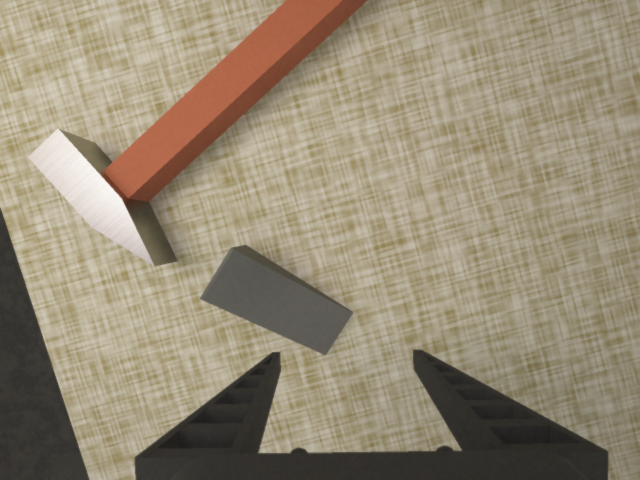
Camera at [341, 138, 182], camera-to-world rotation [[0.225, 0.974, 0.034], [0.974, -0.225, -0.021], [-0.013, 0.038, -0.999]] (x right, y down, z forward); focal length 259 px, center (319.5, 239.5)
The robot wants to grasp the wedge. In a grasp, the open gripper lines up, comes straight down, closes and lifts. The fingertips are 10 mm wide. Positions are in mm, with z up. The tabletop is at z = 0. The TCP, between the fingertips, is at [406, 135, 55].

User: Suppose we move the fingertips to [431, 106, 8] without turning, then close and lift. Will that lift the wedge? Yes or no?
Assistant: No

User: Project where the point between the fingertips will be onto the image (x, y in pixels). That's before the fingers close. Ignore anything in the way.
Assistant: [307, 368]

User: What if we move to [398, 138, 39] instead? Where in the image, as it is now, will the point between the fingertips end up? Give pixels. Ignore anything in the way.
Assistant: [345, 330]

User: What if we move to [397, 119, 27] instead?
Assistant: [313, 327]

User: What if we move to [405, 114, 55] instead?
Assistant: [306, 366]

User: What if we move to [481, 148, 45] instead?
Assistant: [399, 475]
